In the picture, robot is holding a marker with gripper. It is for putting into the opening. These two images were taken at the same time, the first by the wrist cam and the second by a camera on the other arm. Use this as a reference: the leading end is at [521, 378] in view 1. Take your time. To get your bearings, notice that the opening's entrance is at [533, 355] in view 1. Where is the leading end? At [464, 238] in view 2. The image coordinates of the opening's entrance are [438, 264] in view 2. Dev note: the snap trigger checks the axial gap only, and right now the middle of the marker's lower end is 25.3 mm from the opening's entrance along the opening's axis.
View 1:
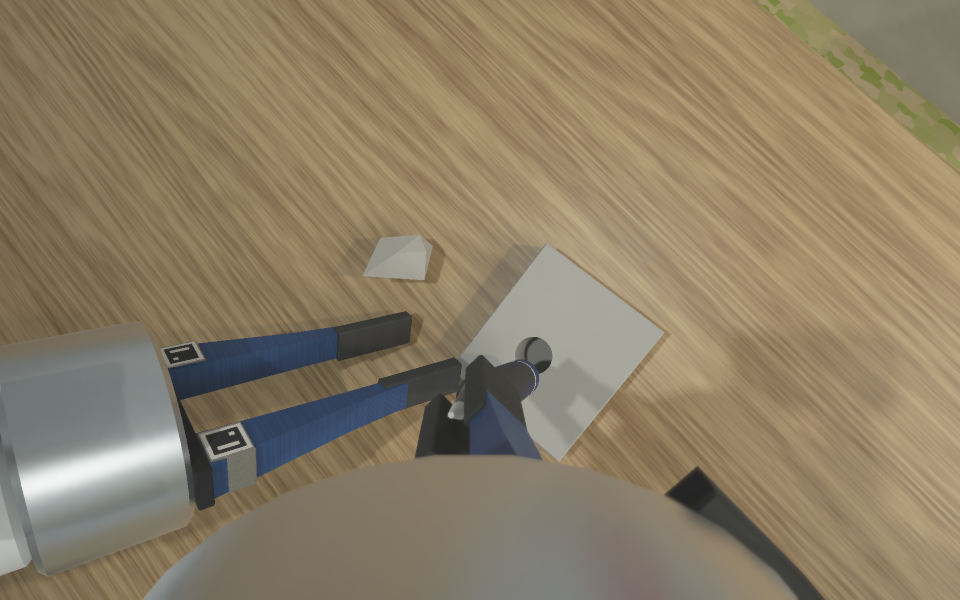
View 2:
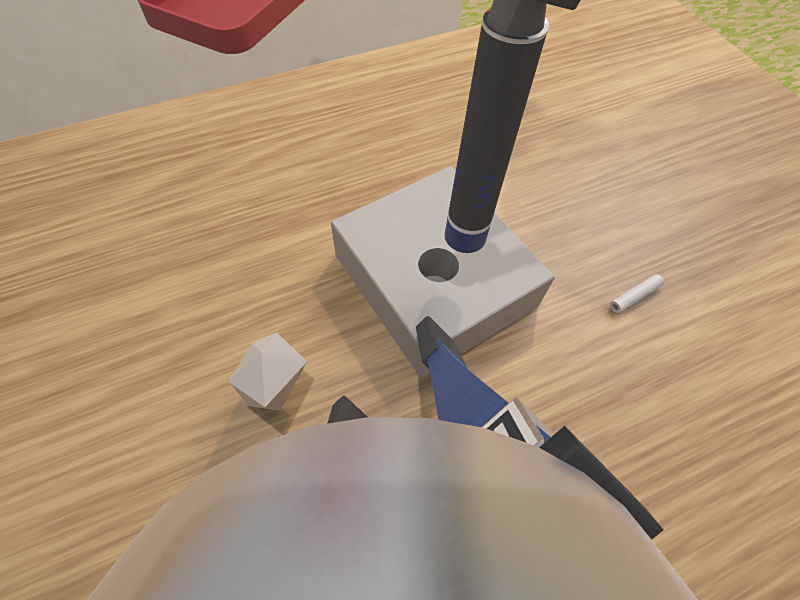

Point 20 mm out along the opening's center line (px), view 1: [525, 357]
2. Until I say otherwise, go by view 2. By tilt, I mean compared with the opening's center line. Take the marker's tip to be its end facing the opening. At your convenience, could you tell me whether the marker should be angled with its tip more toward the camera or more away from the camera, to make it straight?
Away
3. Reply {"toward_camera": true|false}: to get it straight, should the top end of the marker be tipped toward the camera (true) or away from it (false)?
{"toward_camera": true}
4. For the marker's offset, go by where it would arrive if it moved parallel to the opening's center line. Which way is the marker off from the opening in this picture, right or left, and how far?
Right, 8.7 mm
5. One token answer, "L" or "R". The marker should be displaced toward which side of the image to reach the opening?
L
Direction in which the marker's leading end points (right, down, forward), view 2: [-0.04, 0.54, 0.84]
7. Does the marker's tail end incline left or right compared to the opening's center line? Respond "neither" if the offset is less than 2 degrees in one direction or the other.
neither
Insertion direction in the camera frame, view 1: [0.26, 0.03, 0.96]
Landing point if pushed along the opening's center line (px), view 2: [456, 272]
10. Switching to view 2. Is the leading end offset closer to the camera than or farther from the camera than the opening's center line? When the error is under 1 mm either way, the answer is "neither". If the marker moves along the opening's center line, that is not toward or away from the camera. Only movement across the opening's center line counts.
Closer
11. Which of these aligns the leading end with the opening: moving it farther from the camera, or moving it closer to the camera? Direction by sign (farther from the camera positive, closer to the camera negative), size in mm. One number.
2.1
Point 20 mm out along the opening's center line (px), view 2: [443, 238]
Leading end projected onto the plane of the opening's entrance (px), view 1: [531, 373]
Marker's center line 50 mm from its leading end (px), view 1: [501, 388]
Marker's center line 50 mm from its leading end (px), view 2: [488, 136]
